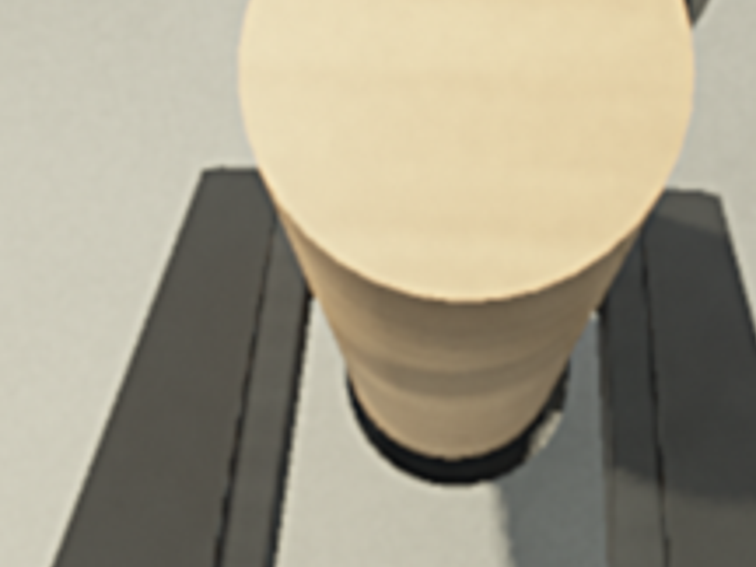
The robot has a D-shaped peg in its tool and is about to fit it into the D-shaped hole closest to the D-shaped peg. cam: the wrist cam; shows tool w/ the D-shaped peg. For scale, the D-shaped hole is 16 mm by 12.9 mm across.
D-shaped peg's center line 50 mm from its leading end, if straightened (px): (389, 145)
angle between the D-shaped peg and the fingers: 44°
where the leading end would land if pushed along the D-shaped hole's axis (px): (458, 360)
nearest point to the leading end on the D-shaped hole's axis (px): (451, 350)
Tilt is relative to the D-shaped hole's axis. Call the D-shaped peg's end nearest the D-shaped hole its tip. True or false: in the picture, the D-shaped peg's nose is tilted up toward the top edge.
True
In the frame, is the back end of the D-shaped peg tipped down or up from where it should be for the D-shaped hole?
down
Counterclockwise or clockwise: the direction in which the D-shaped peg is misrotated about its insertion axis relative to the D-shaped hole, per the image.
counterclockwise
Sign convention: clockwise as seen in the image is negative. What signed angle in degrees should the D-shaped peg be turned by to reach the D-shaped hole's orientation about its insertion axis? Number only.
-9
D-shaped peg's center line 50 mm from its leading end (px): (458, 239)
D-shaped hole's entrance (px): (457, 367)
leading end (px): (453, 342)
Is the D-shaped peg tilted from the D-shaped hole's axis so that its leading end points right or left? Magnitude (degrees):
left, 4°
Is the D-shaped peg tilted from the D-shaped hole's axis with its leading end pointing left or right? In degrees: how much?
left, 4°
